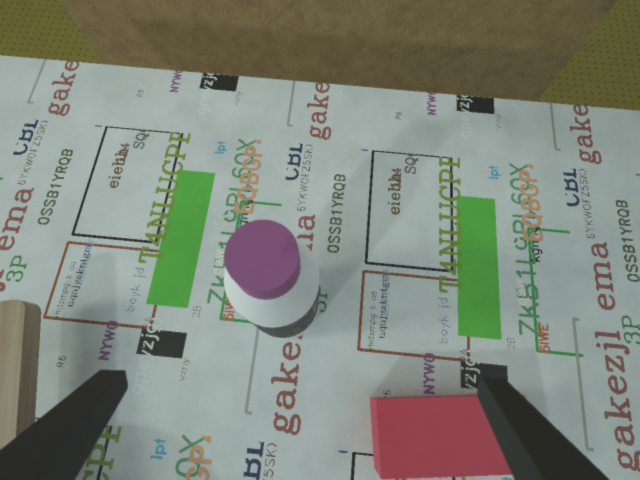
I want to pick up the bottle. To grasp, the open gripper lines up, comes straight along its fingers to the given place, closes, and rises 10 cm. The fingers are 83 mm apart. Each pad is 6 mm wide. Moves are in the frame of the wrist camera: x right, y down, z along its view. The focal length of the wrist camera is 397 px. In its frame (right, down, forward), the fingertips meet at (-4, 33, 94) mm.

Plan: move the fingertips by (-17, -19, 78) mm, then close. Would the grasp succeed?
Yes.

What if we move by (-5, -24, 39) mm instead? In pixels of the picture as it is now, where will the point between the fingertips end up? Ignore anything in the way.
(294, 267)

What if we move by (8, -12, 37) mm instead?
(330, 305)

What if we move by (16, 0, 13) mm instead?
(364, 364)

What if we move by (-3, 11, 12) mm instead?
(294, 405)
